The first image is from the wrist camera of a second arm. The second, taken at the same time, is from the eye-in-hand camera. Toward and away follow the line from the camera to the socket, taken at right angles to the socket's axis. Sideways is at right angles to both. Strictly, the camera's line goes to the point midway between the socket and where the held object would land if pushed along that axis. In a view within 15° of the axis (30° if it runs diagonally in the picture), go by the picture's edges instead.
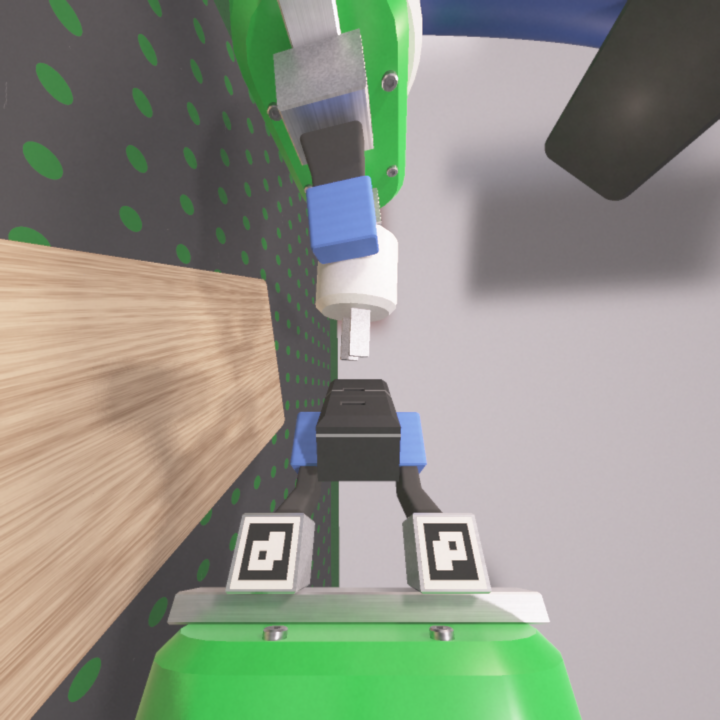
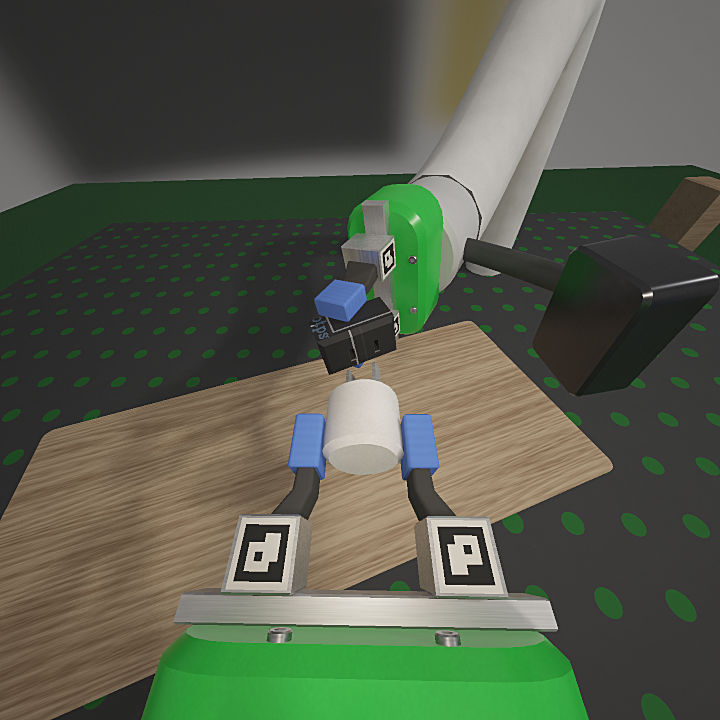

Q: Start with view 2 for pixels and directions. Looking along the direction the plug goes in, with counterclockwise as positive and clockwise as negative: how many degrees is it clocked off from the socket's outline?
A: 15.9°

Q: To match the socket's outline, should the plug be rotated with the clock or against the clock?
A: with

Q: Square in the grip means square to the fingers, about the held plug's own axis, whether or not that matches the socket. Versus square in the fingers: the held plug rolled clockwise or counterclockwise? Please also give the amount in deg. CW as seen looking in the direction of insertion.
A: counterclockwise, 24.9°

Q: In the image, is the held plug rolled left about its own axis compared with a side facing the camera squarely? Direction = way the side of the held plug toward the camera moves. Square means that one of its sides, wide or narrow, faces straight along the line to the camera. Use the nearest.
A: yes

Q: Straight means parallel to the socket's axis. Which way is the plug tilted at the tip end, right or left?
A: Right

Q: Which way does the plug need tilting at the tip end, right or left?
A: Left

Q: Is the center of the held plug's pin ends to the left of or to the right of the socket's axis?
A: left

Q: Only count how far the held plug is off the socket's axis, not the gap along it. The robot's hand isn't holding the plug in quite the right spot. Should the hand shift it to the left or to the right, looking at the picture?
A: It should shift it to the right.
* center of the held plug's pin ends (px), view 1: [353, 358]
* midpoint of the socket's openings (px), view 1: [353, 395]
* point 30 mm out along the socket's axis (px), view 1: [352, 304]
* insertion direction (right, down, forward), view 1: [0.00, 0.97, 0.24]
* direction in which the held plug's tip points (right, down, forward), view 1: [-0.04, 0.99, -0.11]
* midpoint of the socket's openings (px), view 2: [364, 350]
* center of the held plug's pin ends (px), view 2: [363, 369]
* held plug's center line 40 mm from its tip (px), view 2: [363, 452]
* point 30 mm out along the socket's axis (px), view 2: [389, 395]
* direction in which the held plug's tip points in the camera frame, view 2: [0.01, -0.70, 0.71]
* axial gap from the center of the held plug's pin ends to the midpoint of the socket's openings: 1.15 cm
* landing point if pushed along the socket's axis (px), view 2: [355, 353]
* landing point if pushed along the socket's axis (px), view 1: [353, 390]

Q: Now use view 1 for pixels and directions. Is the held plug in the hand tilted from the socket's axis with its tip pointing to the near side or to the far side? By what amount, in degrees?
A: near side, 19.9°

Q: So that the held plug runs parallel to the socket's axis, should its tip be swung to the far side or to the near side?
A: far side
